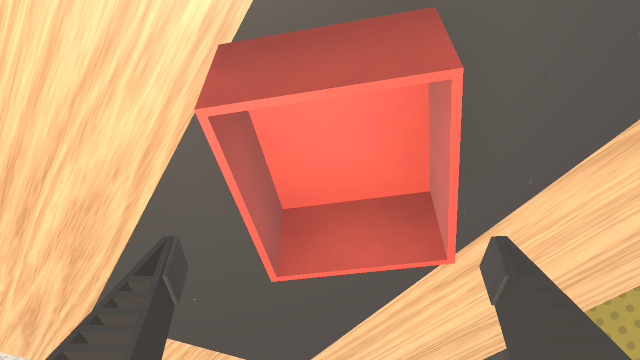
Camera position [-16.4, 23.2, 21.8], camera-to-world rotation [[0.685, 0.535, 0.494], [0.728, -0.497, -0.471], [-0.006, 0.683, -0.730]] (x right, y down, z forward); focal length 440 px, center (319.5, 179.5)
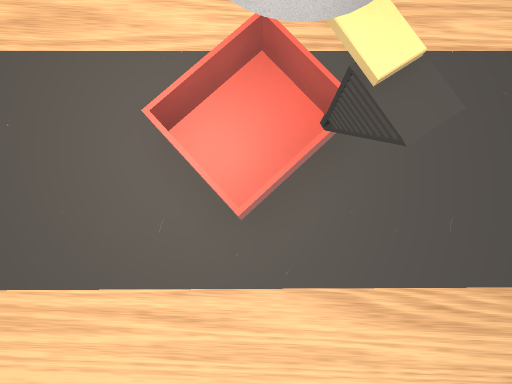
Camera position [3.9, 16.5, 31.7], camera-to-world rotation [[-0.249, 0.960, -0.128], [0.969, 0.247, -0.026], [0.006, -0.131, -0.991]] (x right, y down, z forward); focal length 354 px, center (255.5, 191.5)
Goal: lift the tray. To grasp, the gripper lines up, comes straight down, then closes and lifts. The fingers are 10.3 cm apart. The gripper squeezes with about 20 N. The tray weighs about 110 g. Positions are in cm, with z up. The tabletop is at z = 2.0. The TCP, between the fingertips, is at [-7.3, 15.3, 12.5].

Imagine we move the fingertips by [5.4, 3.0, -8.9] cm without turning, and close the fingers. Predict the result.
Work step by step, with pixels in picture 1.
Open fingertips: [344, 138] and [543, 137]
Their height above the table: 1.7 cm
Way in: clear.
The fingers overlap it by 3.9 cm from their tips.
Width at the pads: 0.5 cm
Once gripped, the pads press on it head-on.
Weight: about 110 g
Center of mass: [343, 152], 4.9 cm horizontally from the middle of where it's gripped
The pads can hold that.
Answer: It's held firmly, and lifts cleanly.

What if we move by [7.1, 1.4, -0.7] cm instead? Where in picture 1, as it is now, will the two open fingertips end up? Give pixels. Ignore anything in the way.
[349, 301] and [596, 301]

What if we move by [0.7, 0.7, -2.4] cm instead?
[224, 203] and [493, 203]

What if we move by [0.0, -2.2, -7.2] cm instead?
[191, 152] and [403, 151]

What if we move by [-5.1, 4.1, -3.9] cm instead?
[152, 16] and [488, 14]

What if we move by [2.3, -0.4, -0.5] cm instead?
[231, 273] and [502, 273]

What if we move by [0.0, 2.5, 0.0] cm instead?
[230, 218] and [557, 217]

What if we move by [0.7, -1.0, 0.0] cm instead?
[184, 271] and [469, 271]

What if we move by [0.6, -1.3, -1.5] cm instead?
[186, 243] and [452, 242]
